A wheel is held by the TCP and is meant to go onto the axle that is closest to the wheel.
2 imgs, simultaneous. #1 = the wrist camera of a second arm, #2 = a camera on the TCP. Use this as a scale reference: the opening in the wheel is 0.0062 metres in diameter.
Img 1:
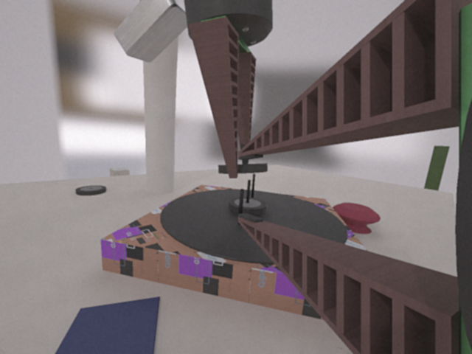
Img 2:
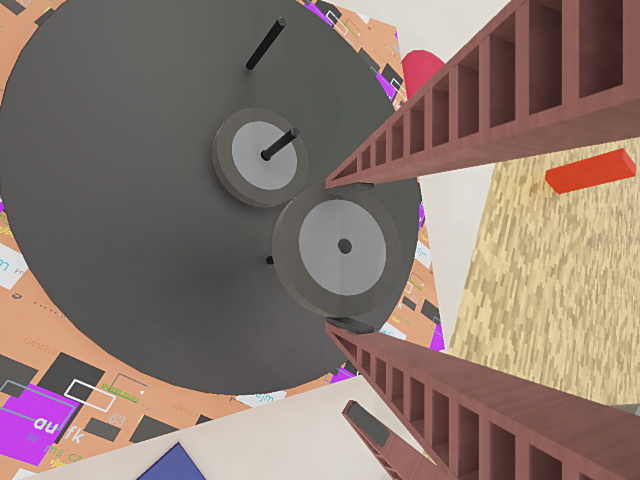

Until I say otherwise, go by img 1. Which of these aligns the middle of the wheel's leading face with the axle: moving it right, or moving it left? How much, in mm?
right, 0.5 mm

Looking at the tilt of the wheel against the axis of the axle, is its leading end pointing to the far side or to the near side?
near side

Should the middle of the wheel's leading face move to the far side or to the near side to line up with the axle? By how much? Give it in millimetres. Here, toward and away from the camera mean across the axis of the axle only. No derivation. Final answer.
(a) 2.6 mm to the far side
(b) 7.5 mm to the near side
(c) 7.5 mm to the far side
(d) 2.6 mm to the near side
a

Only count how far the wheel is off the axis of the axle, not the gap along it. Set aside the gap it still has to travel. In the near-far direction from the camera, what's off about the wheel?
It's too near the camera.
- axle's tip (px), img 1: (242, 188)
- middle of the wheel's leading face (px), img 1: (242, 172)
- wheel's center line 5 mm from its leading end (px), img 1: (242, 167)
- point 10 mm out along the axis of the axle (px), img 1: (242, 179)
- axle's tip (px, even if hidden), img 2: (309, 250)
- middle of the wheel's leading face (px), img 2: (334, 251)
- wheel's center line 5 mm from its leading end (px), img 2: (339, 248)
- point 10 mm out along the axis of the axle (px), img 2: (321, 247)
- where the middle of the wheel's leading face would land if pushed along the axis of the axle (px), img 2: (310, 256)
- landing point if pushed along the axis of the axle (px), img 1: (241, 189)

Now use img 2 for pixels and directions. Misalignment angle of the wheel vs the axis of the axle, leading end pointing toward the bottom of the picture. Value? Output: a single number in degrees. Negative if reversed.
+6

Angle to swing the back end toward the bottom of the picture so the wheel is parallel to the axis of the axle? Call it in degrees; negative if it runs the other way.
+6
